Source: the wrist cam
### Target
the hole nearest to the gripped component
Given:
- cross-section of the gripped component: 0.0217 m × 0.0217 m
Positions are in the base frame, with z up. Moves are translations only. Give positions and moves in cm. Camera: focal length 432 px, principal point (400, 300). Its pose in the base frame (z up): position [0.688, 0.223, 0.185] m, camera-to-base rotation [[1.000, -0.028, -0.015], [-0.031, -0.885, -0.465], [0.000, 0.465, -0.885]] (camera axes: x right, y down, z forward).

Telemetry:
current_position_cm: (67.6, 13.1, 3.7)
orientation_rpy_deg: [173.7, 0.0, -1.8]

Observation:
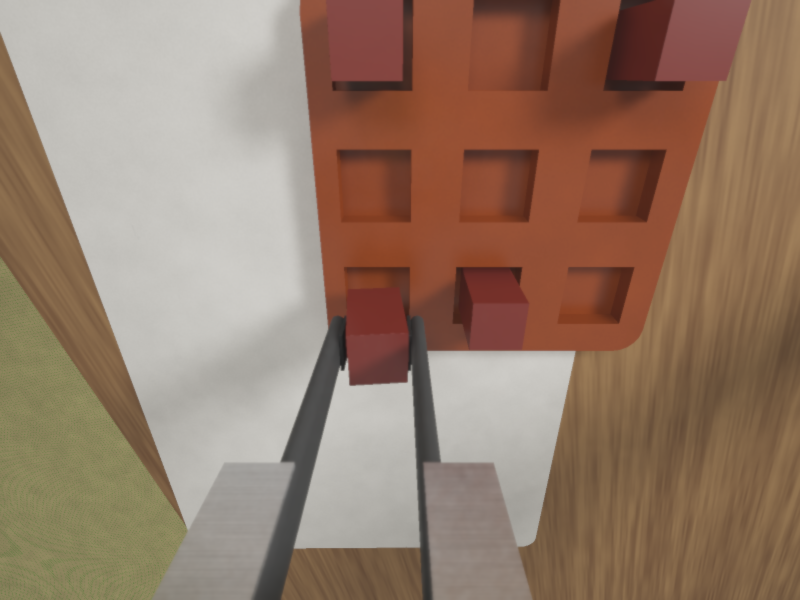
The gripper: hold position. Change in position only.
(0.0, 0.0, 0.0)

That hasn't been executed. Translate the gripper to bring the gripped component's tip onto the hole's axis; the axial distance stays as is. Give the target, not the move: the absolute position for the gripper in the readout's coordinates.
(67.7, 13.2, 3.7)
